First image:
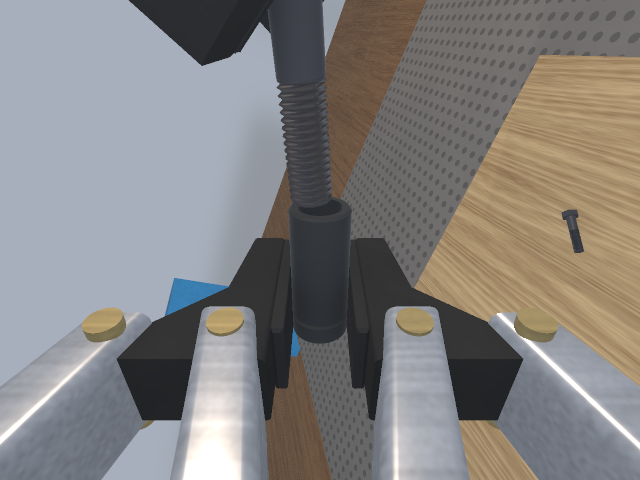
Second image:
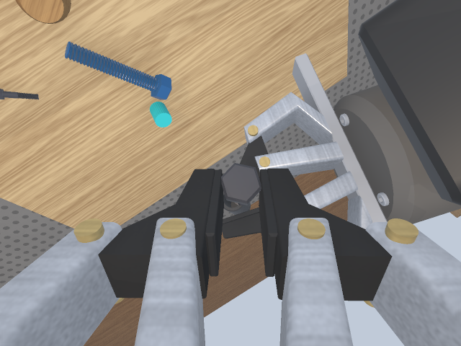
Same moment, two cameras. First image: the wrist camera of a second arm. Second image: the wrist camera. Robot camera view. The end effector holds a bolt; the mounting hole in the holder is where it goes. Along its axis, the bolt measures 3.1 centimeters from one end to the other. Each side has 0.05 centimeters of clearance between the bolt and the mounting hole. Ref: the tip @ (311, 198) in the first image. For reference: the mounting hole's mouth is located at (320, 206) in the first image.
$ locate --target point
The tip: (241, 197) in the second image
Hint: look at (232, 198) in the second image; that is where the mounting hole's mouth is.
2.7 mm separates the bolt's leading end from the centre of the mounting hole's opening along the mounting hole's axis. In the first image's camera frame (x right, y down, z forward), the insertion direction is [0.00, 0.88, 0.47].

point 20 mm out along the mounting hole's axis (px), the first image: (320, 60)
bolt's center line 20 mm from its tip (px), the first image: (297, 35)
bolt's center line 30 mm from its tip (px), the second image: (240, 183)
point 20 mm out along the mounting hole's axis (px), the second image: (222, 188)
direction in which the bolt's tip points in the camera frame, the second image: [0.04, 0.21, 0.98]
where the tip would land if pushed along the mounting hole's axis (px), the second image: (241, 198)
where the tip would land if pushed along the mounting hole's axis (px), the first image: (311, 215)

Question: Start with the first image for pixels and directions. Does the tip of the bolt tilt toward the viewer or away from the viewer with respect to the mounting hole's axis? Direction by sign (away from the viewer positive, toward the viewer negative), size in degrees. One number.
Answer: 6

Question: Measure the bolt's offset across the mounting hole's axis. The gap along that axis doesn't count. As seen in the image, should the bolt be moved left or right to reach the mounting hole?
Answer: Right

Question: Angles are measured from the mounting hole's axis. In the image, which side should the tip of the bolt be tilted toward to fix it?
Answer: Left

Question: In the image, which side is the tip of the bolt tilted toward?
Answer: Right

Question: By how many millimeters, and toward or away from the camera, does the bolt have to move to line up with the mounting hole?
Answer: 3.4 mm away from the camera.

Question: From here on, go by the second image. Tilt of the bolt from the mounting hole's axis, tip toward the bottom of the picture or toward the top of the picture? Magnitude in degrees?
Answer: up, 2 deg

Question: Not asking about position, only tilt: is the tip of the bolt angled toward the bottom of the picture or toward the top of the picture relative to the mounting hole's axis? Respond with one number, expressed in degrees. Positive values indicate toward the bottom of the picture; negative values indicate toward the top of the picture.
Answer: -2

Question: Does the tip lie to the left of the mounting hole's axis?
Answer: no

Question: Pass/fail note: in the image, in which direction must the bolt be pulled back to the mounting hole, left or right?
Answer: Left
